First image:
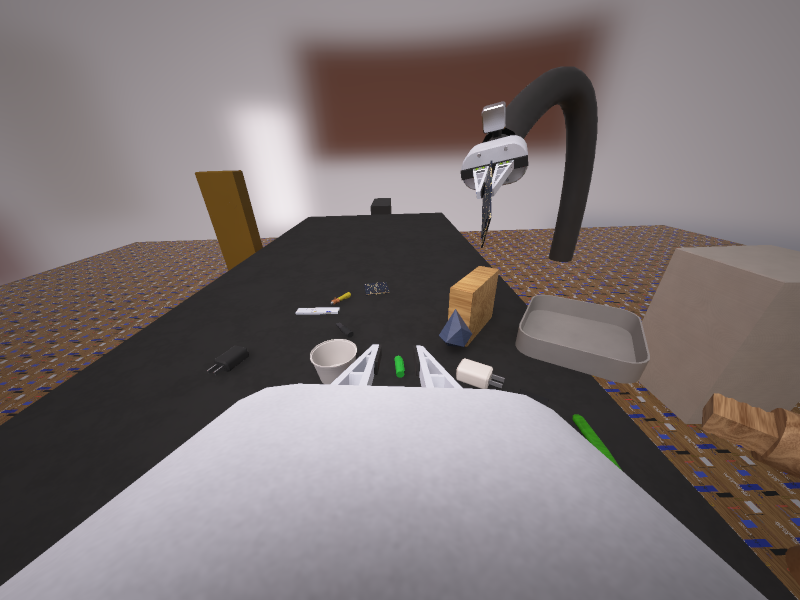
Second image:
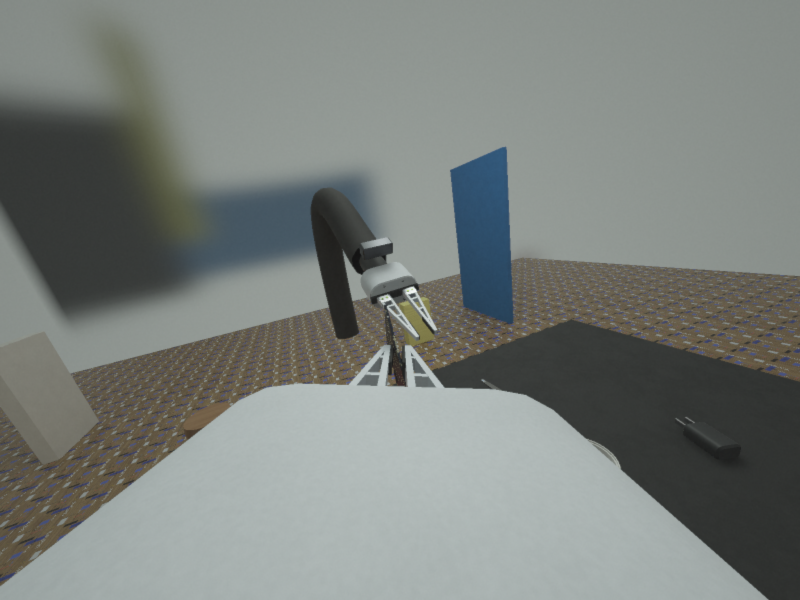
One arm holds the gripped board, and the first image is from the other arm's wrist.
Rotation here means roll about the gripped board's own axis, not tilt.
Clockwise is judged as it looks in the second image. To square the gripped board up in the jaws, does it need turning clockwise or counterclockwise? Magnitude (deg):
16 degrees clockwise
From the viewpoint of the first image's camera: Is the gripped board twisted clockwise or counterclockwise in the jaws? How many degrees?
16 degrees clockwise
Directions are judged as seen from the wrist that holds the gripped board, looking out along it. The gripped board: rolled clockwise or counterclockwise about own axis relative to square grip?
counterclockwise
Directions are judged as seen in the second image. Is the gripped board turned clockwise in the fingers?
no
